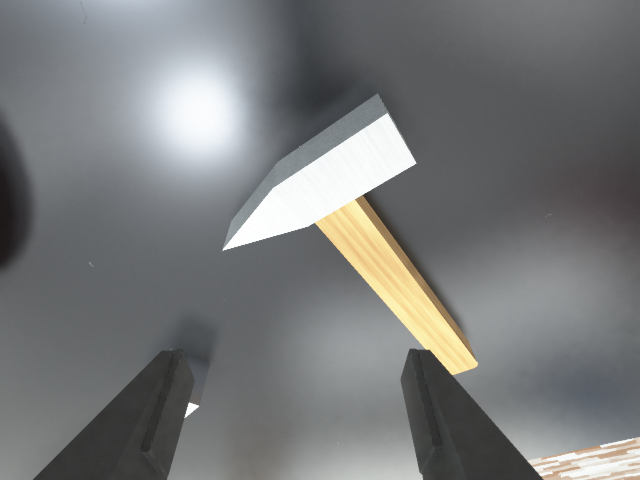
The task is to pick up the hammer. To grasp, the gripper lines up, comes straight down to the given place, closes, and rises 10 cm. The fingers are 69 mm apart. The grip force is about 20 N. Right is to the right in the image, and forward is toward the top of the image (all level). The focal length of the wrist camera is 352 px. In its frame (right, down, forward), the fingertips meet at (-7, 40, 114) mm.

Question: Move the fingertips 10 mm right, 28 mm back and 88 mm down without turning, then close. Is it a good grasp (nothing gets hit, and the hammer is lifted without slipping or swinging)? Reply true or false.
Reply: false

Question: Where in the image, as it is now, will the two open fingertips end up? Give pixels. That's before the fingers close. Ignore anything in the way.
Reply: (261, 252) and (383, 252)

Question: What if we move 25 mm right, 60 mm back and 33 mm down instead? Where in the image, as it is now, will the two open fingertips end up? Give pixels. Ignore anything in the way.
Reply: (284, 373) and (421, 372)

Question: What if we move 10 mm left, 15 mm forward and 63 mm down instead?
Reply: (199, 214) and (358, 214)
